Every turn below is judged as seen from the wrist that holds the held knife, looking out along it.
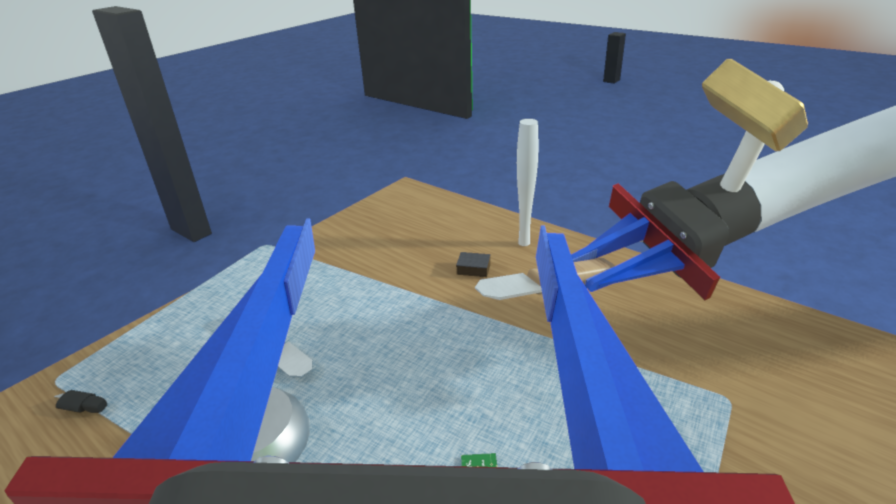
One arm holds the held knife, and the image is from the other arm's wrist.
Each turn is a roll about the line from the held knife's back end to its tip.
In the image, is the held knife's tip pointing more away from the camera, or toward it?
Toward
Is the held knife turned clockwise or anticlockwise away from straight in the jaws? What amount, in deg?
Clockwise, 15°
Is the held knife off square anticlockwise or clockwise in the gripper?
Clockwise
